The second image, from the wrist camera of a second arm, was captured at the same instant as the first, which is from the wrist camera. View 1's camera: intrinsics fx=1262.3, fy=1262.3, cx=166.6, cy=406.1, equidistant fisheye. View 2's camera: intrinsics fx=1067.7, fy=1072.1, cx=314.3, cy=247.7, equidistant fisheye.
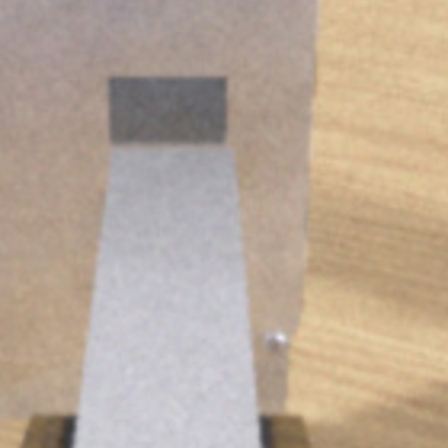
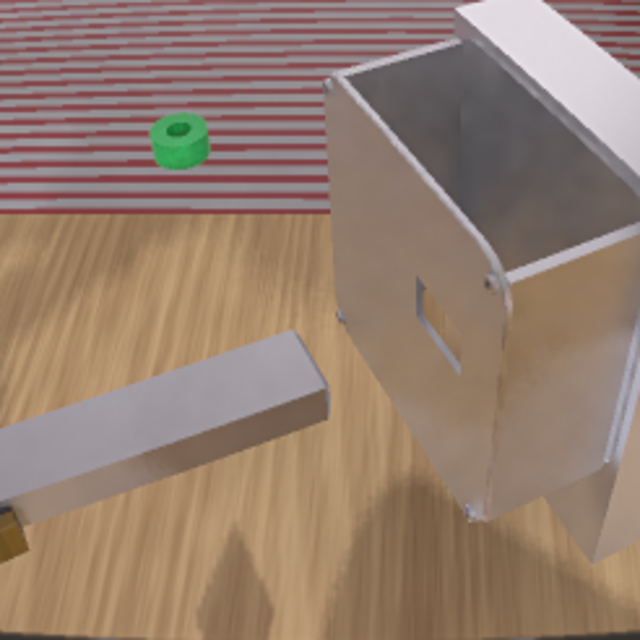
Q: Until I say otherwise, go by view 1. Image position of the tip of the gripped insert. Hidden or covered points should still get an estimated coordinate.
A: [172, 177]
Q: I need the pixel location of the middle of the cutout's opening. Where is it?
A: [167, 111]
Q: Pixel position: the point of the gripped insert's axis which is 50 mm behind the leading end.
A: [170, 333]
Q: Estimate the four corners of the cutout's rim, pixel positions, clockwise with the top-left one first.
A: [107, 76], [228, 76], [226, 145], [109, 145]
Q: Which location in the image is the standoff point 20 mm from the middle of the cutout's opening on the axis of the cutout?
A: [167, 152]
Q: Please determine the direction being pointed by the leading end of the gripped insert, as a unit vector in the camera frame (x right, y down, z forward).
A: [0.01, -0.56, 0.83]
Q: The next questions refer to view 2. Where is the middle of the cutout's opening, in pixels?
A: [438, 325]
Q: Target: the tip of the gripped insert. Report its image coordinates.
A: [315, 372]
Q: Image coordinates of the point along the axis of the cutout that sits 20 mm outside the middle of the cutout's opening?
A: [362, 353]
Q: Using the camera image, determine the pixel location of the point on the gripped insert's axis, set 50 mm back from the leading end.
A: [105, 445]
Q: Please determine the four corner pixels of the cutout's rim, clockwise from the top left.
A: [416, 275], [462, 335], [459, 375], [416, 315]
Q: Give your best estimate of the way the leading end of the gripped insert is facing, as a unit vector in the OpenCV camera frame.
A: [0.92, -0.30, 0.26]
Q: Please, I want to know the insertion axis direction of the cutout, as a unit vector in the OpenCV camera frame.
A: [0.91, -0.31, 0.27]
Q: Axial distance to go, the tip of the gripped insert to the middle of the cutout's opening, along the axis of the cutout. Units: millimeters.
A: 32.3 mm
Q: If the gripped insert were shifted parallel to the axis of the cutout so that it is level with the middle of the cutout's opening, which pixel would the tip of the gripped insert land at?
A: [439, 325]
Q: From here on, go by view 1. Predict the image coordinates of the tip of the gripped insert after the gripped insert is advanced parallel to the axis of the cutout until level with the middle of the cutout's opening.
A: [172, 107]
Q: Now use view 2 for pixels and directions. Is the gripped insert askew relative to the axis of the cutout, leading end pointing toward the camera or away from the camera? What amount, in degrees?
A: 0°
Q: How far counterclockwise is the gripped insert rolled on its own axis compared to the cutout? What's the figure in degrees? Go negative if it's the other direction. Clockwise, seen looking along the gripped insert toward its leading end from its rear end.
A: 0
